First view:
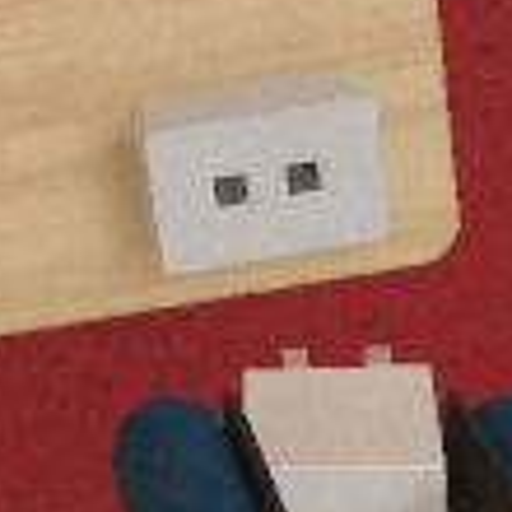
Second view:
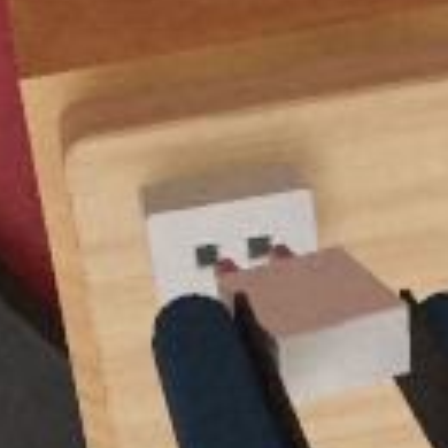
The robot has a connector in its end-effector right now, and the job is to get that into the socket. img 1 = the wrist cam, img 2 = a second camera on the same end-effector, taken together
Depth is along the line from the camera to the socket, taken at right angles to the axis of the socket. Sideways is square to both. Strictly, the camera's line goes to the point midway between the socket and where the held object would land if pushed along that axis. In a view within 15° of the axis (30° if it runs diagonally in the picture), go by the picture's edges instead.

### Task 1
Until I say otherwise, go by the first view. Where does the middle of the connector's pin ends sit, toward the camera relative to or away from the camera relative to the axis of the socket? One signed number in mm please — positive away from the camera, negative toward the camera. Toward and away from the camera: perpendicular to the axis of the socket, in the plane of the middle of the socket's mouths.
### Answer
9.9
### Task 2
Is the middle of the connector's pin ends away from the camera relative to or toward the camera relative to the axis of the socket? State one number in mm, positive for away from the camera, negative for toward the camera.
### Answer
9.9
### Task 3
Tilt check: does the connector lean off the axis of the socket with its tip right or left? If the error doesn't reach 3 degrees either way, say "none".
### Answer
Right
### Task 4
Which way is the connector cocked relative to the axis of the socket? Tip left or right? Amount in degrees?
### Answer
Right, 11.9 degrees
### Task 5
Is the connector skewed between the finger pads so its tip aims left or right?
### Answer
Right
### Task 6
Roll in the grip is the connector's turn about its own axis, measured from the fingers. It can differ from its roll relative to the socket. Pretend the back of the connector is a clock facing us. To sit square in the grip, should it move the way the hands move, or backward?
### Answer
It should move the way the hands move, 8.2°.
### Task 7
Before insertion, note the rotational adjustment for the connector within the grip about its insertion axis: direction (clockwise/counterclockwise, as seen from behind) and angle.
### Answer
Clockwise, 8.2°
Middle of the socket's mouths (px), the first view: (267, 186)
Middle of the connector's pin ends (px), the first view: (336, 358)
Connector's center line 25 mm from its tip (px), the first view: (345, 499)
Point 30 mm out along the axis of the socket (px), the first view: (337, 307)
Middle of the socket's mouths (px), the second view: (234, 252)
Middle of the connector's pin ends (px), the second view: (249, 260)
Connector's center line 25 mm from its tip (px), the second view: (337, 348)
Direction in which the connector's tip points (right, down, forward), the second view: [-0.20, -0.24, 0.95]
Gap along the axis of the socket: 21.5 mm
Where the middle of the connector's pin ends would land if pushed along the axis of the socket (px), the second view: (219, 193)
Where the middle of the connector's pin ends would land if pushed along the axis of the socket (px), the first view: (287, 268)
